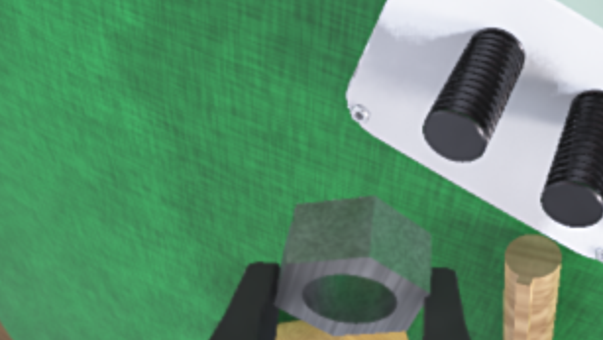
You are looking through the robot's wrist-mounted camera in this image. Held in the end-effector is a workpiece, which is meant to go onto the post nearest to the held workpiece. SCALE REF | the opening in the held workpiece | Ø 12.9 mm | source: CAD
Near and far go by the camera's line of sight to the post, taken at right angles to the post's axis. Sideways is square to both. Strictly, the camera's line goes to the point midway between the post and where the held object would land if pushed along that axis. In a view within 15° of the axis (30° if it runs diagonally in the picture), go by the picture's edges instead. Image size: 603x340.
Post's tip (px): (453, 138)
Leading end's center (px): (355, 240)
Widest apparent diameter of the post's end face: 68 px
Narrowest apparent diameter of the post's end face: 47 px
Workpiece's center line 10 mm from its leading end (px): (349, 299)
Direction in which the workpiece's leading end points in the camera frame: [0.00, -0.64, 0.77]
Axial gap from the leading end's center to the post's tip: 27.5 mm
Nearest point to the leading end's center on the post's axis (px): (390, 260)
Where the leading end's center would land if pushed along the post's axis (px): (423, 121)
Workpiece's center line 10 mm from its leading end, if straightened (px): (325, 293)
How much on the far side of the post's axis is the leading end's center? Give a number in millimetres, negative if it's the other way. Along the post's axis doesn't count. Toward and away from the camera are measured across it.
-0.2
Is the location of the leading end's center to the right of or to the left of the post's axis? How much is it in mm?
Left, 5.8 mm
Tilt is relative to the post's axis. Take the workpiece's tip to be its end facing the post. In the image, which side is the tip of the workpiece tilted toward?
Left
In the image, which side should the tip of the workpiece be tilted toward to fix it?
Right
